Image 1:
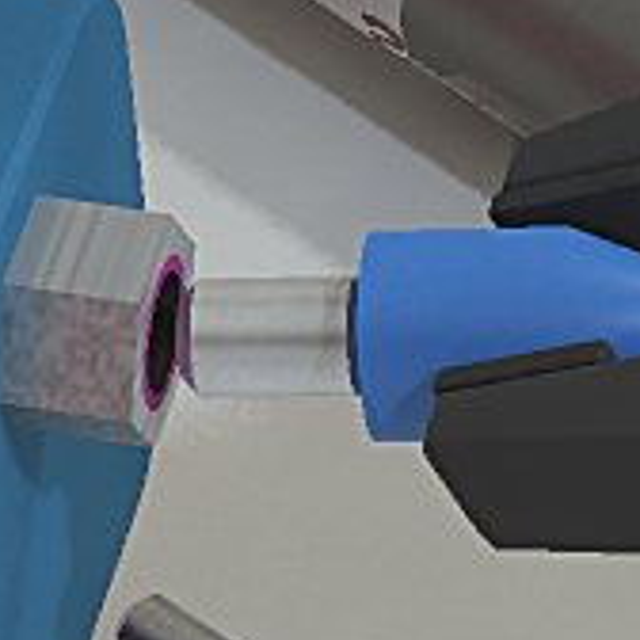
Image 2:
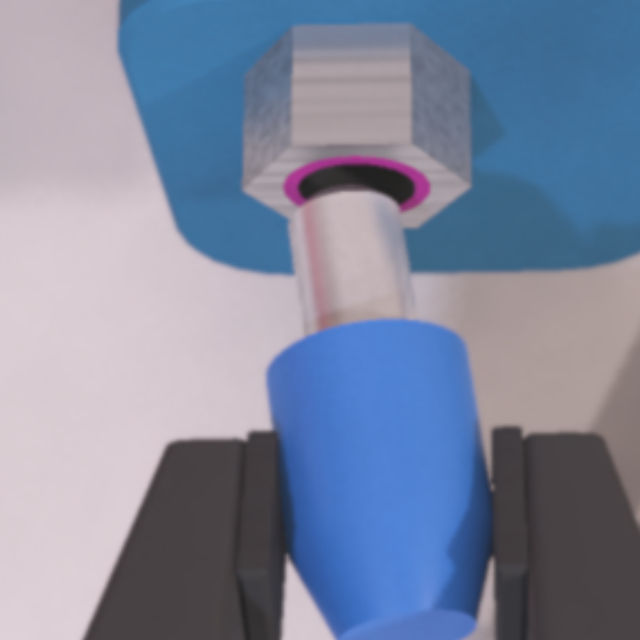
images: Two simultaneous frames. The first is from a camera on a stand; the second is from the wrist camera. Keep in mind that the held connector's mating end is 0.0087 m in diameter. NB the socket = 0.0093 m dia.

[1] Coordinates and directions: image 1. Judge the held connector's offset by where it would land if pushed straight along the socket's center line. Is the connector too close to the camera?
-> Yes.
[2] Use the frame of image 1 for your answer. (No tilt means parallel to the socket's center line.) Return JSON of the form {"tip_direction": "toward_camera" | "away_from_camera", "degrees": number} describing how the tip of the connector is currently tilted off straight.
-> {"tip_direction": "toward_camera", "degrees": 2}
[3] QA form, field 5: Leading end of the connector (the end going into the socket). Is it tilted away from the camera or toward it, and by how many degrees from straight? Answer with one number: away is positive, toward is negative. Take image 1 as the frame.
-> -2°
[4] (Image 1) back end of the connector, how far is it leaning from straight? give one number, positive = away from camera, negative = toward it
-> +2°
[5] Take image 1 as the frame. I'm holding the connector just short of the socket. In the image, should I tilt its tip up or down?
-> Up
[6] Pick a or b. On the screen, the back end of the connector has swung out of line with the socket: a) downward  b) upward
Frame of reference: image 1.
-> b
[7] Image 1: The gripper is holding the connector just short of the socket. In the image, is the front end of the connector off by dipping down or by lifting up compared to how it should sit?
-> down
